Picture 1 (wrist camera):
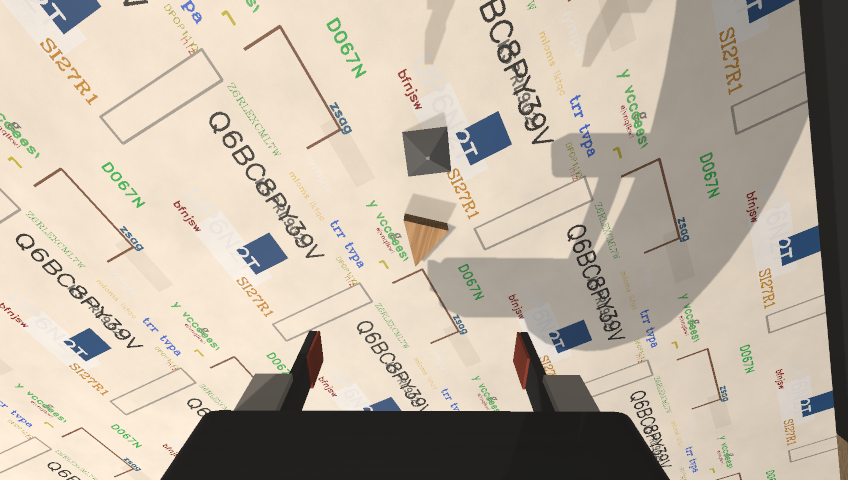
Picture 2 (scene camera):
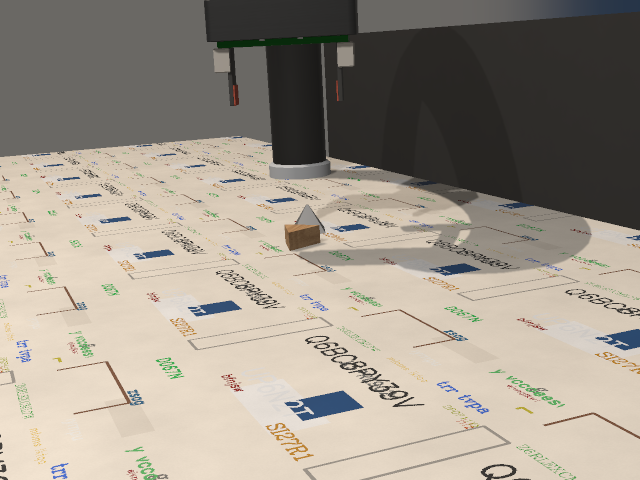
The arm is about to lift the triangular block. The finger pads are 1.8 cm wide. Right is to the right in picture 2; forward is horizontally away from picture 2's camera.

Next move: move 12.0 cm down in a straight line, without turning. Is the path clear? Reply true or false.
true
